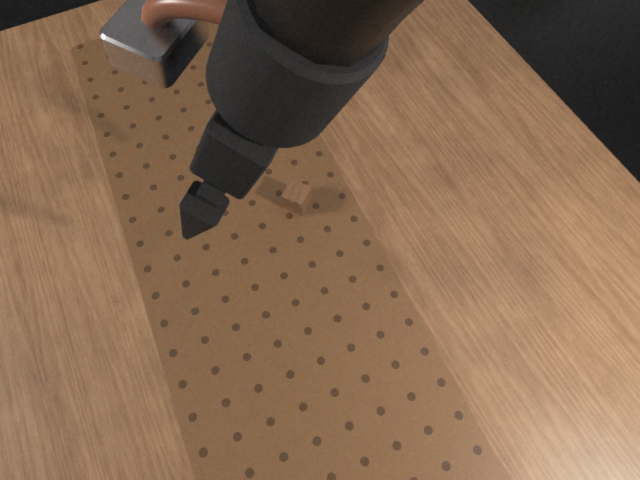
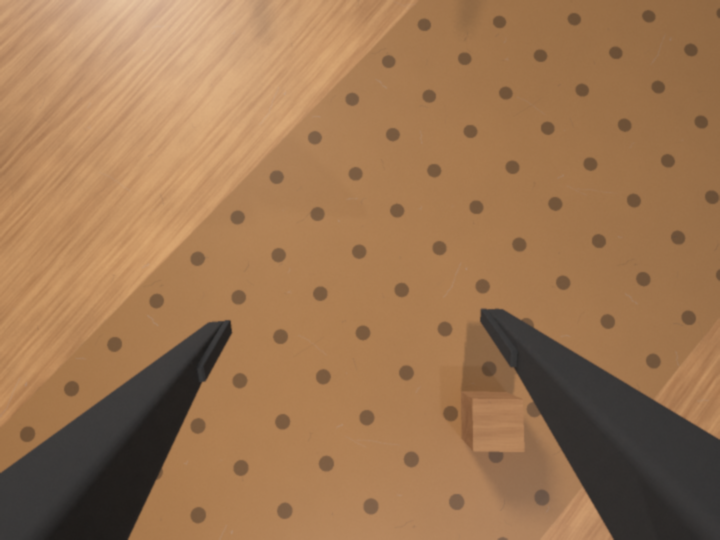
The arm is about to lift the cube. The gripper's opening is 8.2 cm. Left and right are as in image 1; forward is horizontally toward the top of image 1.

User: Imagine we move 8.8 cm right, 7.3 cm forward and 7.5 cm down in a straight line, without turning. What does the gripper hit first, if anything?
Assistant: The cube
